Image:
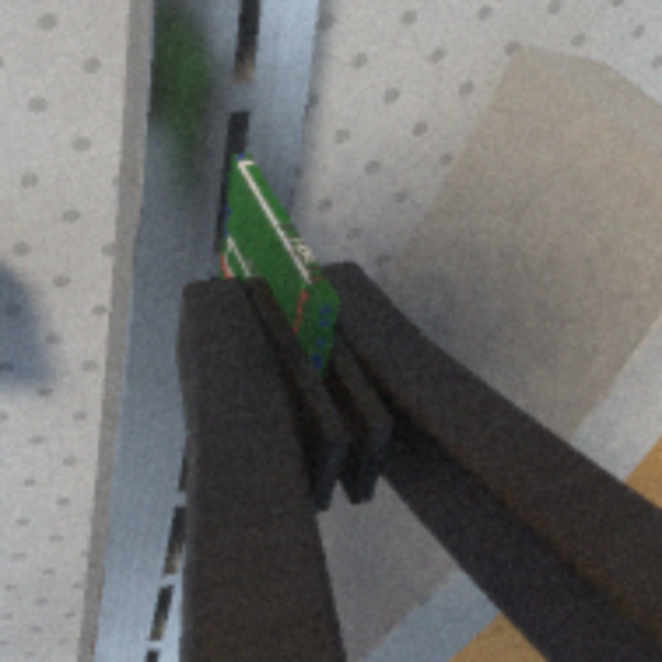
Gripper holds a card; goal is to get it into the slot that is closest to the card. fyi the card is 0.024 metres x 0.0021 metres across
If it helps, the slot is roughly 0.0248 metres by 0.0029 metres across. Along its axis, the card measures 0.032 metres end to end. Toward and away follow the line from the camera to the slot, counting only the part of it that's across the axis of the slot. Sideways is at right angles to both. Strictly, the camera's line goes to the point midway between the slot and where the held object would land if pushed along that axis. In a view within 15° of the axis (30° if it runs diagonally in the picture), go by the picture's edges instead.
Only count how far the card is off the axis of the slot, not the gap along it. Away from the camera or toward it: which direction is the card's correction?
Away from the camera.

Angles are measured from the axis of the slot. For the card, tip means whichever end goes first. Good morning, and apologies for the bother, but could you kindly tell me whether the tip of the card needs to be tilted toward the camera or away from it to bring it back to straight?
Toward

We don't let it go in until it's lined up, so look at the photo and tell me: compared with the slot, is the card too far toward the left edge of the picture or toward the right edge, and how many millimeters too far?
Toward the left edge, 2.5 mm

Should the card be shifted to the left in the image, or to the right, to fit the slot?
It should be shifted to the right.
